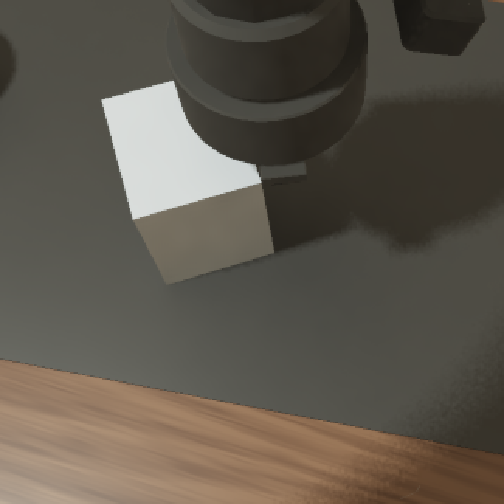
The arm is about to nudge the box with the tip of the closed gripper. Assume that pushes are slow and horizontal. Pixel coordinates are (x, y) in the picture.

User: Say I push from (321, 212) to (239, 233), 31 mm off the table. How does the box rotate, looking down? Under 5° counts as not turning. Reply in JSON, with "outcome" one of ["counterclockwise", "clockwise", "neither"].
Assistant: {"outcome": "clockwise"}
